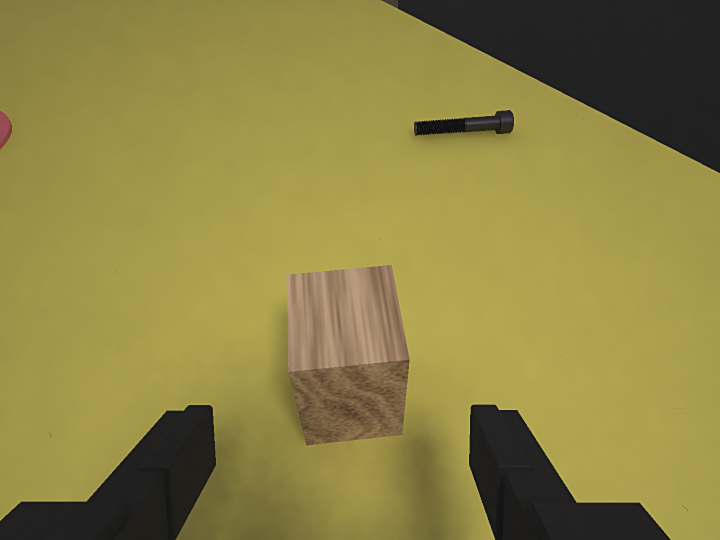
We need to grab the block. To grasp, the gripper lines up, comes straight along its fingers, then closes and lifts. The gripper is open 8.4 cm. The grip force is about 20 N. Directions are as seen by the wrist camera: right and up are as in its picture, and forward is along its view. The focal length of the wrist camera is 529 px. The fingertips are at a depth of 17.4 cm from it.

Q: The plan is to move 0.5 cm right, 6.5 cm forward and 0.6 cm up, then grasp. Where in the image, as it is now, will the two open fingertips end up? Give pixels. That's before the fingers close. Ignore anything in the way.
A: (265, 378) and (451, 378)

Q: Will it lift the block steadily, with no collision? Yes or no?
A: Yes
